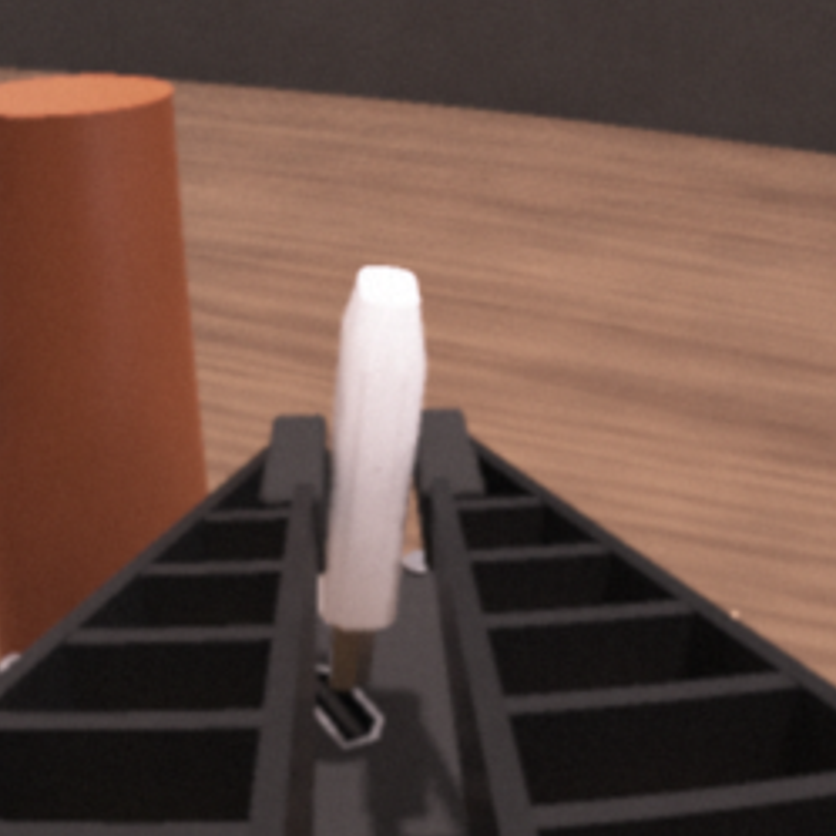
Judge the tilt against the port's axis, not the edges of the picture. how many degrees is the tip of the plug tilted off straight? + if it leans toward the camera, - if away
+3°
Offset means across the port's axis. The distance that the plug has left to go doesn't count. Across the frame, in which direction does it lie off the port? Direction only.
right
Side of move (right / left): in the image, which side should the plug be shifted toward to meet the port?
Left
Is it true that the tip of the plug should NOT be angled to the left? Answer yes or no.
yes
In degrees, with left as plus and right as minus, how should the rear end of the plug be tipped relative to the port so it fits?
+5°
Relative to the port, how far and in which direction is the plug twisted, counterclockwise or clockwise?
It's twisted 27° clockwise.
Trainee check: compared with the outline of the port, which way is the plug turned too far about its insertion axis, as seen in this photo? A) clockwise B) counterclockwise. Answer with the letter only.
A
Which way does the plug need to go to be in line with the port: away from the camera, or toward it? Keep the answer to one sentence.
It needs to go away from the camera.
